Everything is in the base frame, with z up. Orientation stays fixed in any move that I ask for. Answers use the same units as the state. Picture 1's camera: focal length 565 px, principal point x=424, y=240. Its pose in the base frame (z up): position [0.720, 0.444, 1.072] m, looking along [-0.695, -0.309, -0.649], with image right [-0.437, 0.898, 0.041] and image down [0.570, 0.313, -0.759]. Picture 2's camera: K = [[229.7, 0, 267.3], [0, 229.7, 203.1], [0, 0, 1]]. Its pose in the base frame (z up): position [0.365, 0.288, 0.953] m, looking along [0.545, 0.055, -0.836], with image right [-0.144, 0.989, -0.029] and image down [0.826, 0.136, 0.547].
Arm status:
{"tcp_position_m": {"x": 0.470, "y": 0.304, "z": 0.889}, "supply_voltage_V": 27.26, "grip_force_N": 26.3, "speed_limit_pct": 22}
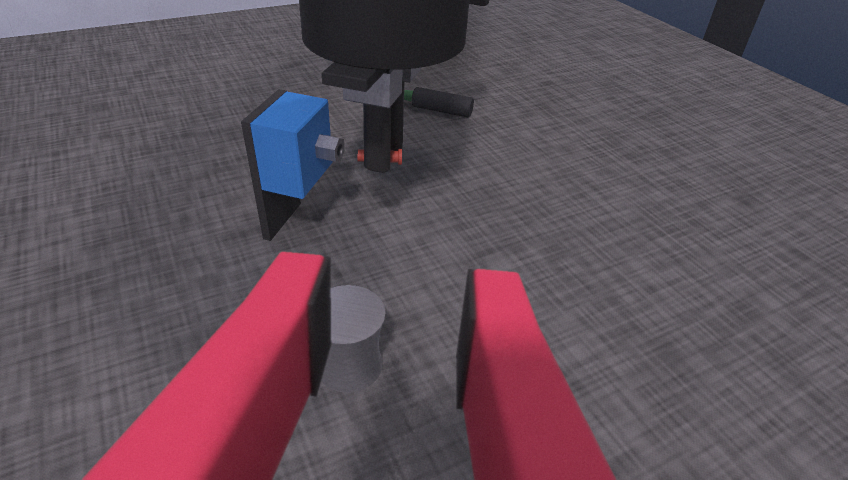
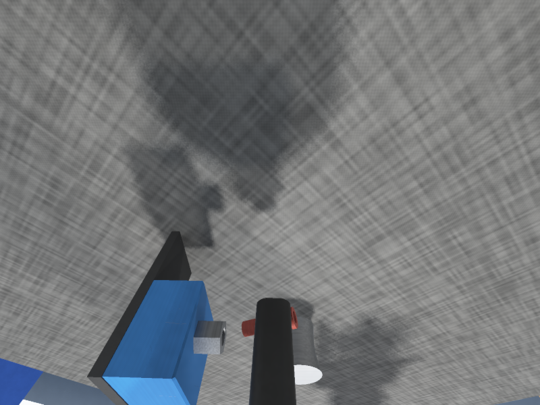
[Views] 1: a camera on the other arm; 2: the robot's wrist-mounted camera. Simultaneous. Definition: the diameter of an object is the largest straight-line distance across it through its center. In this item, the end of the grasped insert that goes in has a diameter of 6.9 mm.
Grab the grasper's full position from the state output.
{"x": 0.470, "y": 0.304, "z": 0.889}
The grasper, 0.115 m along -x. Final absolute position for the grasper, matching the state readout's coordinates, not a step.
{"x": 0.355, "y": 0.304, "z": 0.889}
